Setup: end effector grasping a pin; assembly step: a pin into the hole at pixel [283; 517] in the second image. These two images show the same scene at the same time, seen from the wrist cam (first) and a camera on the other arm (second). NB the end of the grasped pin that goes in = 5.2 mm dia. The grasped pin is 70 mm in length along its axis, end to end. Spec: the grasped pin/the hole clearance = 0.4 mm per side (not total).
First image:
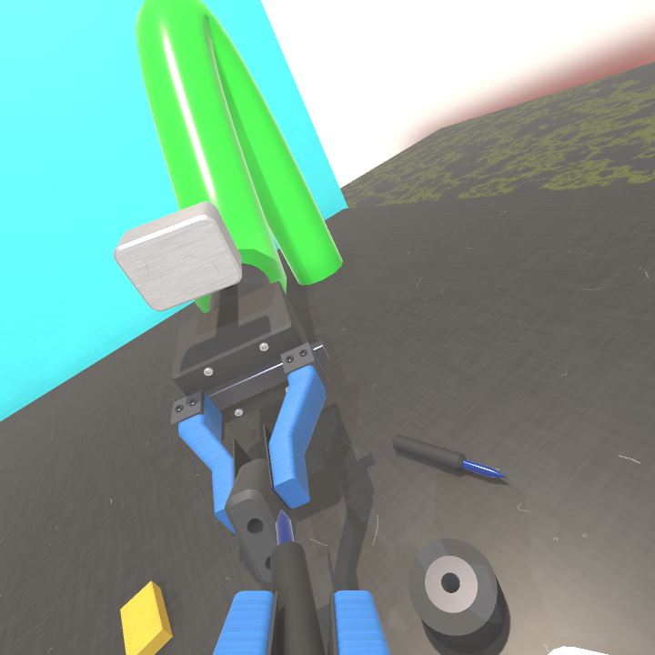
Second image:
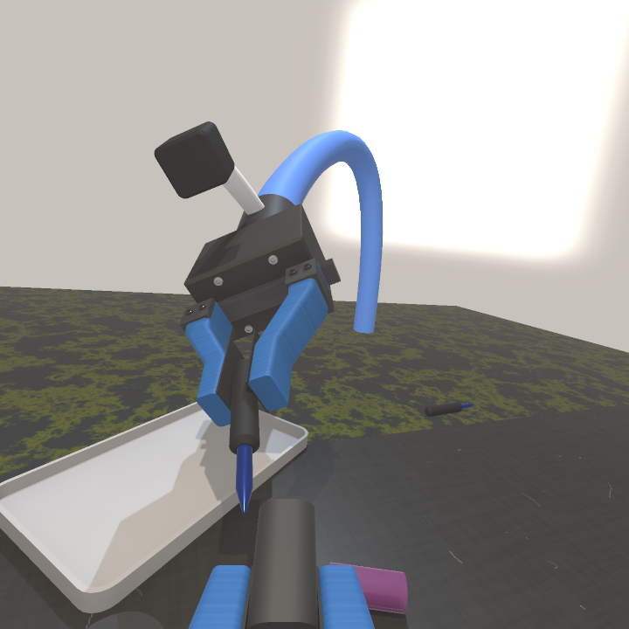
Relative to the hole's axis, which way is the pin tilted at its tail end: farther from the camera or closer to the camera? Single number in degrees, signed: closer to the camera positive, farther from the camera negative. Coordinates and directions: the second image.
-4
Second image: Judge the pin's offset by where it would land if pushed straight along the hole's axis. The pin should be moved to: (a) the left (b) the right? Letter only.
b
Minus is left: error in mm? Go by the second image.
-11.1 mm
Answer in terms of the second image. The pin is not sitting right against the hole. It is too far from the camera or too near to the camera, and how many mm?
Too near to the camera, by 0.7 mm.
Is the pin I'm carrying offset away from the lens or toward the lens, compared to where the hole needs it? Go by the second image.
It's offset toward the lens.
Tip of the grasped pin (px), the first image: [281, 510]
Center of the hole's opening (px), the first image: [255, 526]
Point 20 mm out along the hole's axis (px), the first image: [245, 566]
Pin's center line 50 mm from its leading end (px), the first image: [298, 635]
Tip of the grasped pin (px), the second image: [244, 513]
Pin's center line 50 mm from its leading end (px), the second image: [244, 395]
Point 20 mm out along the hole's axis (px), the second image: [286, 456]
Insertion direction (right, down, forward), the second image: [0.02, 0.53, -0.85]
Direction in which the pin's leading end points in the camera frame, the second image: [0.16, 0.47, -0.87]
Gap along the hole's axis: 0.2 mm
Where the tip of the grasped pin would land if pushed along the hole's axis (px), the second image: [244, 514]
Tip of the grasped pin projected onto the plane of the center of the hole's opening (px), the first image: [281, 510]
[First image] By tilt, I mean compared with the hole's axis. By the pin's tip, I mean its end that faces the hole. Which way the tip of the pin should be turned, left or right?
It should be turned to the right.
